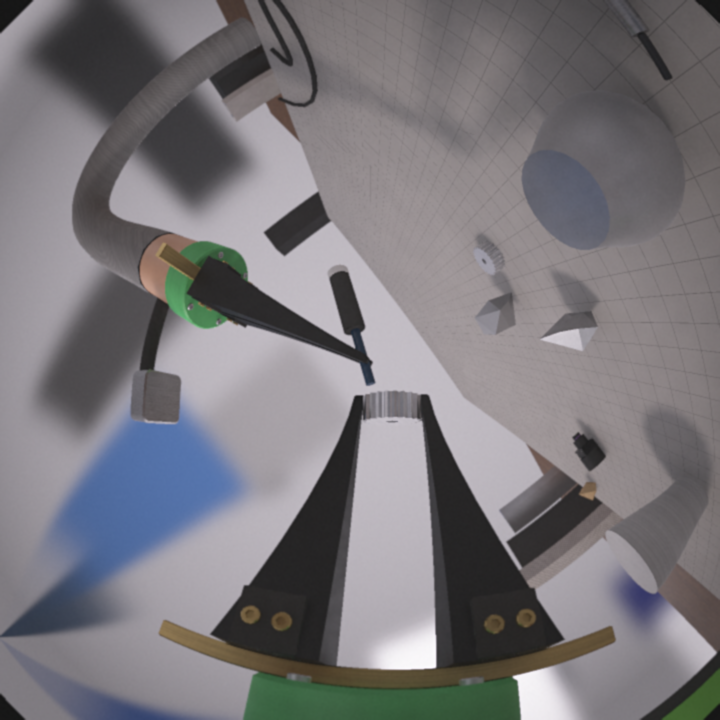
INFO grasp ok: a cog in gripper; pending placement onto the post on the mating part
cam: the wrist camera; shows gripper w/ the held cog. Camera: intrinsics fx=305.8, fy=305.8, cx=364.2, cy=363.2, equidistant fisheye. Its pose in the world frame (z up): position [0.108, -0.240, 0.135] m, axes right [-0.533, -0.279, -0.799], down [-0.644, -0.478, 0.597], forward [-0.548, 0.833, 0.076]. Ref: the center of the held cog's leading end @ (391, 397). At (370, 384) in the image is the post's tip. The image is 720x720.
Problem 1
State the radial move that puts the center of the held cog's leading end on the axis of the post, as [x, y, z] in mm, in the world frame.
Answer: [-0.6, 4.0, 8.9]

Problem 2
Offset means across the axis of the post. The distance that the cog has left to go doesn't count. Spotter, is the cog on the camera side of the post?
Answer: Yes

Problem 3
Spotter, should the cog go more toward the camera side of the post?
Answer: No

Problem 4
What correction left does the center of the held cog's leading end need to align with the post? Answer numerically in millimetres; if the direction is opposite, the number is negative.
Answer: 8.7

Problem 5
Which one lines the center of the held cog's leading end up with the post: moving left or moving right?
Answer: left

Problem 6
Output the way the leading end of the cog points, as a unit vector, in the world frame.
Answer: [0.42, 0.72, -0.55]

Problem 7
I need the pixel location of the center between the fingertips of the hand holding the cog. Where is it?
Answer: (391, 397)

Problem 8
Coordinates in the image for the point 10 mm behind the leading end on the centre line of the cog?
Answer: (392, 416)

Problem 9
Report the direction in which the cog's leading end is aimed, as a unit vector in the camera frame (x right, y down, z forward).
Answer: [0.02, -0.95, 0.32]

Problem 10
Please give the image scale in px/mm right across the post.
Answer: 1.8

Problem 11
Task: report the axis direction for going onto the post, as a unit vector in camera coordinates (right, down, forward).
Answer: [-0.27, -0.91, 0.32]

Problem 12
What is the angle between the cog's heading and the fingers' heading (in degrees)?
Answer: 42 degrees

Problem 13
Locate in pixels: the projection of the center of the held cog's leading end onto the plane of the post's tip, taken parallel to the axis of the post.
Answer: (385, 377)
